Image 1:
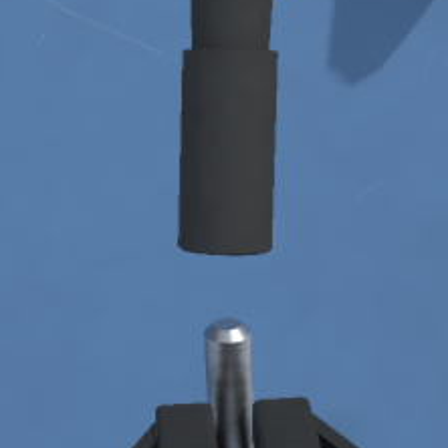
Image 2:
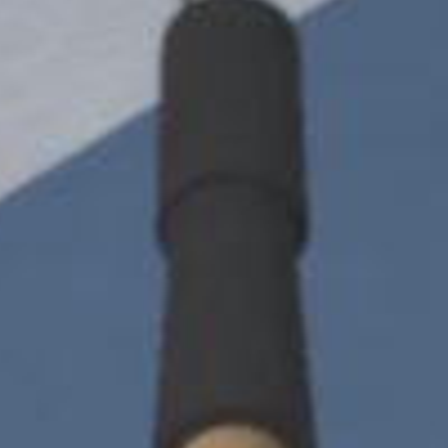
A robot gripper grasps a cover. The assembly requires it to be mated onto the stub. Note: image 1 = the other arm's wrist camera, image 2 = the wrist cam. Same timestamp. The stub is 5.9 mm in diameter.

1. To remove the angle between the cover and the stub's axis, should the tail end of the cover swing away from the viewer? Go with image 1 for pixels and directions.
no
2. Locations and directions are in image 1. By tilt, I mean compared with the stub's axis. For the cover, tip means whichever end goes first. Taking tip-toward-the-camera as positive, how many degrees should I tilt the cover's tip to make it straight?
-14 degrees
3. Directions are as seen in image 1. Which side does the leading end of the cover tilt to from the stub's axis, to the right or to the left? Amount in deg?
left, 4°
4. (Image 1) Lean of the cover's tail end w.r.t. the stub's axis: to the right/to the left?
right
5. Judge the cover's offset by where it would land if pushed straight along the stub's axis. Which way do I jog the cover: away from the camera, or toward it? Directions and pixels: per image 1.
away
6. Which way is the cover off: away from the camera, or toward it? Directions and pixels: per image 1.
toward
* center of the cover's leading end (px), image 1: (224, 249)
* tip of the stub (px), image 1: (227, 323)
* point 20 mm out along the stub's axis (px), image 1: (220, 171)
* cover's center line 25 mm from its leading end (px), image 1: (230, 39)
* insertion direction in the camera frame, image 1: [0.06, 0.94, 0.32]
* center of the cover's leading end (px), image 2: (230, 47)
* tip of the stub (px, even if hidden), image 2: (219, 25)
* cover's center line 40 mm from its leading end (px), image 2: (233, 382)
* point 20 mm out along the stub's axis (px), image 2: (240, 114)
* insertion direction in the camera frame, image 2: [0.00, -0.45, 0.89]
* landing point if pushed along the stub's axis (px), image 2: (219, 1)
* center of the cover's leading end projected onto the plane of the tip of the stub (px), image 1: (228, 331)
